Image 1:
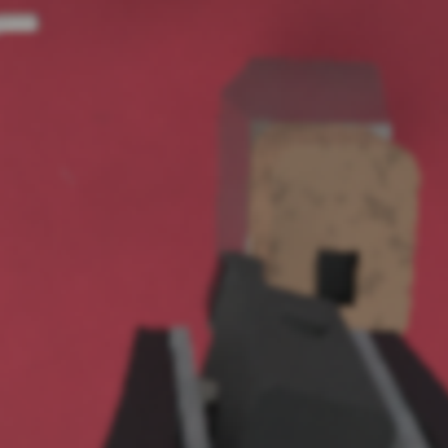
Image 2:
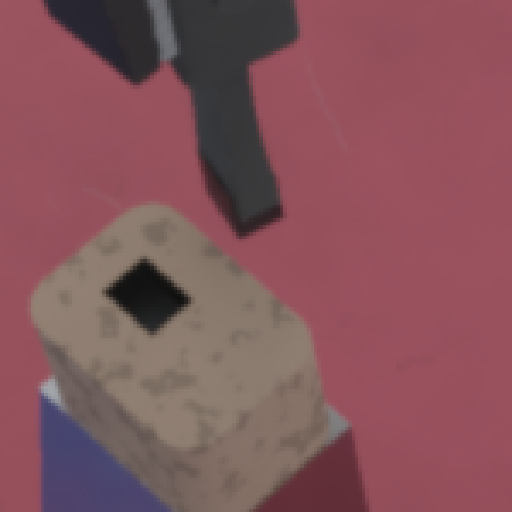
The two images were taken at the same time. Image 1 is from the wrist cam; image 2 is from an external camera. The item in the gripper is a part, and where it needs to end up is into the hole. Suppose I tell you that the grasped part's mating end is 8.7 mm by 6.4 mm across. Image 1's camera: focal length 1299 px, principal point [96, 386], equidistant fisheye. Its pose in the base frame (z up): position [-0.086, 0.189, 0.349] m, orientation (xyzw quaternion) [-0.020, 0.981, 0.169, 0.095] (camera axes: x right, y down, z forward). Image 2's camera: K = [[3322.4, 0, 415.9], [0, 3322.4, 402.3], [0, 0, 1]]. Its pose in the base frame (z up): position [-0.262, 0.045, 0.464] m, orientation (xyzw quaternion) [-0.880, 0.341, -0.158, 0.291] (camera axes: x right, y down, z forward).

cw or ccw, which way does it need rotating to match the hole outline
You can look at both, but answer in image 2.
ccw
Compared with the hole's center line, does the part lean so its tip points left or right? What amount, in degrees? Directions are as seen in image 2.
1 degree left
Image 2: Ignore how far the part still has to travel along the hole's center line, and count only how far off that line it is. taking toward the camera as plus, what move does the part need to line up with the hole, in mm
+8.2 mm
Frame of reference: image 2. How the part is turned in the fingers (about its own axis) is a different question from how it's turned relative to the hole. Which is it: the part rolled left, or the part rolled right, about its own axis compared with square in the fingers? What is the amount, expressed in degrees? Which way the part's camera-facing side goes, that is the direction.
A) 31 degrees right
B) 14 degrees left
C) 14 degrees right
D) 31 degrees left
B
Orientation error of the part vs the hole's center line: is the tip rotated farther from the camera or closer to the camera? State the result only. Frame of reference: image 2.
Closer
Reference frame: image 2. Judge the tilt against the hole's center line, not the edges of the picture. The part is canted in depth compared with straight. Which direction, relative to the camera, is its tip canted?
Toward the camera
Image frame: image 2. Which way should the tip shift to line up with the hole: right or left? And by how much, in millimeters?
14.4 mm left
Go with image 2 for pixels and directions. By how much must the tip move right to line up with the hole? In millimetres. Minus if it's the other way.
-14.4
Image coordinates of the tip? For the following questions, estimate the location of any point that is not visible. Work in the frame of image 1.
[231, 280]
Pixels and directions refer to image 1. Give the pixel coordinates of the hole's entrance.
[336, 278]
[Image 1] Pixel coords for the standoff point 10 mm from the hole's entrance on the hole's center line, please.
[350, 295]
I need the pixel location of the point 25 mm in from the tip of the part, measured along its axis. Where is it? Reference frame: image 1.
[247, 336]
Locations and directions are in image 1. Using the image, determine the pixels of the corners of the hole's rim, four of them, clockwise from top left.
[315, 249], [360, 249], [356, 307], [312, 306]
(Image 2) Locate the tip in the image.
[245, 206]
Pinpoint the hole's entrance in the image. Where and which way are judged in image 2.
[147, 296]
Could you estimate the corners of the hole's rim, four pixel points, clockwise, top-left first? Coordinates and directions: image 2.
[101, 291], [144, 256], [194, 300], [151, 336]
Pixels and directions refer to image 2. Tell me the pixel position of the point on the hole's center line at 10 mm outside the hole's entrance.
[134, 252]
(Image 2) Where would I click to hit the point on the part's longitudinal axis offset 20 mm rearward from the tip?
[224, 106]
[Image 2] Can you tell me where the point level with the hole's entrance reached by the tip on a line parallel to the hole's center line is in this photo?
[247, 211]
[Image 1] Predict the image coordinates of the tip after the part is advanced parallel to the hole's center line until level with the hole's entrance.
[230, 278]
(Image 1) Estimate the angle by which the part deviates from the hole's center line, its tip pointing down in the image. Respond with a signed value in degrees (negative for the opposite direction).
-3
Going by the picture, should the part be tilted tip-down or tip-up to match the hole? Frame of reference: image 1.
tip-down
